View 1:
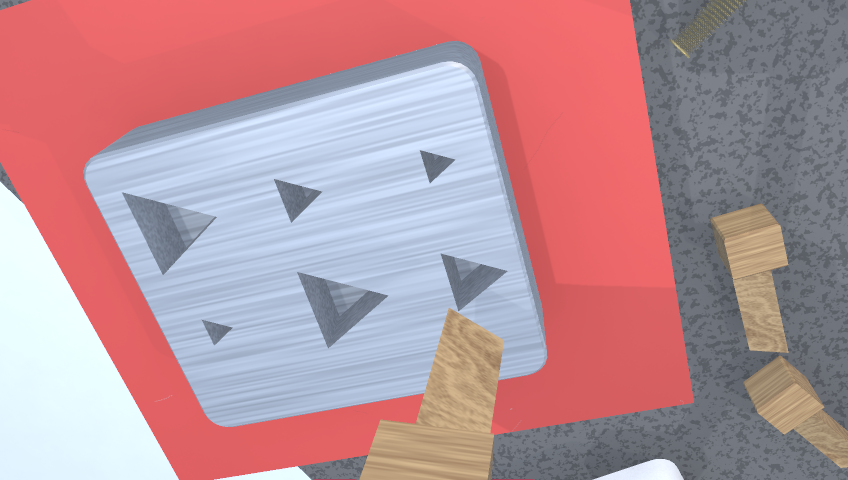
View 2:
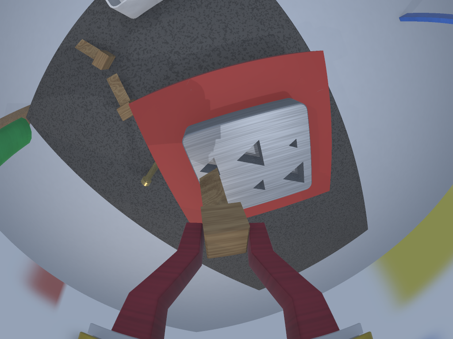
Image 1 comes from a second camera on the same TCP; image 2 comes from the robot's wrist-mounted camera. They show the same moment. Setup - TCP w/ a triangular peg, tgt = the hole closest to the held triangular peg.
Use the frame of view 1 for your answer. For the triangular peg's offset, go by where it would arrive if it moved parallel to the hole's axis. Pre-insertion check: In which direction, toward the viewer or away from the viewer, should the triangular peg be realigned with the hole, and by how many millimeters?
Toward the viewer, 4.9 mm
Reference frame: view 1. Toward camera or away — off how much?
4.9 mm away from the camera.
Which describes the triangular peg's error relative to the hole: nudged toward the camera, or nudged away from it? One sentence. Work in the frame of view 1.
It's nudged away from the camera.
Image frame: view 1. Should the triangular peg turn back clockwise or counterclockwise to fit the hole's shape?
counterclockwise
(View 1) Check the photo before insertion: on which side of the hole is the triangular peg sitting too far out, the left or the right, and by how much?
The right, 0.6 mm
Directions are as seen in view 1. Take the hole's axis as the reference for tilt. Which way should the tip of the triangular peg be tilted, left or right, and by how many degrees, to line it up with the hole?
Left, 5 degrees
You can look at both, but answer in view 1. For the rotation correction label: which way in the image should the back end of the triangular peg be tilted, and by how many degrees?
Right, 5°
